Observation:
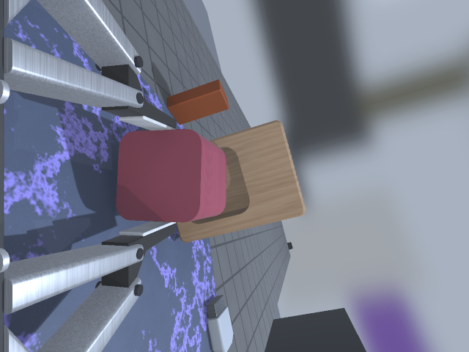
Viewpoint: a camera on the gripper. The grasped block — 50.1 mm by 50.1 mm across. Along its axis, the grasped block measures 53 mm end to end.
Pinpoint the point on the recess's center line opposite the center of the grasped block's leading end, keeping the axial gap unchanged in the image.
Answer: [207, 187]
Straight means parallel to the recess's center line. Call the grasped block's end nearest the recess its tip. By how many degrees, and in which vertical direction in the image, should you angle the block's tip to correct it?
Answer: 9.0° up
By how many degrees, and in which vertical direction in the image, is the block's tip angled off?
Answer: 9.0° down
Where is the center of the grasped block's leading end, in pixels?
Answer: [193, 181]
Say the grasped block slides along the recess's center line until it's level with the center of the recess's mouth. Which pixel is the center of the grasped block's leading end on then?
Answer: [197, 179]
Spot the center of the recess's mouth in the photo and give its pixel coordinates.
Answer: [211, 186]
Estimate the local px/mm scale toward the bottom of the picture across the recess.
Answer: 1.3
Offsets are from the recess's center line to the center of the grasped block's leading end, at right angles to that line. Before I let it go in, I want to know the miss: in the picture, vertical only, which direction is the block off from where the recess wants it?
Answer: Up
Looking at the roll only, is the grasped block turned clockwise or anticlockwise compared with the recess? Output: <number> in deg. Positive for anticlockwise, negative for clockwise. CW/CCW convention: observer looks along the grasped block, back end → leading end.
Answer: -15.1
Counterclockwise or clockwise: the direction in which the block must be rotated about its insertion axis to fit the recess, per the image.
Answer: counterclockwise
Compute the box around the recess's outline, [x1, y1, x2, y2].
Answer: [170, 143, 253, 226]
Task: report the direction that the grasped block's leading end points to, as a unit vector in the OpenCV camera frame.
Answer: [0.22, 0.08, 0.97]
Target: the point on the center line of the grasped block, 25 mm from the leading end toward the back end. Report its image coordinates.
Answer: [179, 178]
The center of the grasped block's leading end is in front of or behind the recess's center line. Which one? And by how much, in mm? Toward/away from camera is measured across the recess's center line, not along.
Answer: Behind, 8.4 mm
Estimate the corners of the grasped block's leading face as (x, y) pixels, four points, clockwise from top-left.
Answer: [163, 148], [227, 146], [225, 216], [161, 214]
